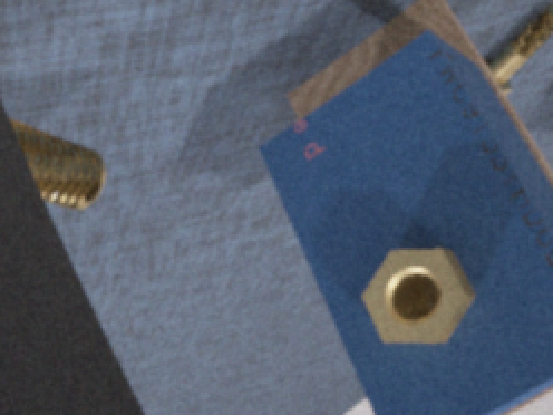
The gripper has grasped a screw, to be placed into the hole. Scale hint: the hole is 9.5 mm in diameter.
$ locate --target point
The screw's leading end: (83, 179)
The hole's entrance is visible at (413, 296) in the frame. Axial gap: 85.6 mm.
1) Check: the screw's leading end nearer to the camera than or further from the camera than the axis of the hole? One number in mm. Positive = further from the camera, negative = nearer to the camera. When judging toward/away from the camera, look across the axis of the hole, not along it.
9
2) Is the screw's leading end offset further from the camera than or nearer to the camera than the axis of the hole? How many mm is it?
further, 9 mm
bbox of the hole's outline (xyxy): [389, 272, 436, 320]
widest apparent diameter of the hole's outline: 50 px
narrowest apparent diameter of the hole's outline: 45 px
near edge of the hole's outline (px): (436, 298)
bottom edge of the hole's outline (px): (408, 320)
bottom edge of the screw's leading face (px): (74, 209)
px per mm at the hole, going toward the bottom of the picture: 5.2
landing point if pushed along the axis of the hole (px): (379, 245)
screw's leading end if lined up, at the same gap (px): (120, 267)
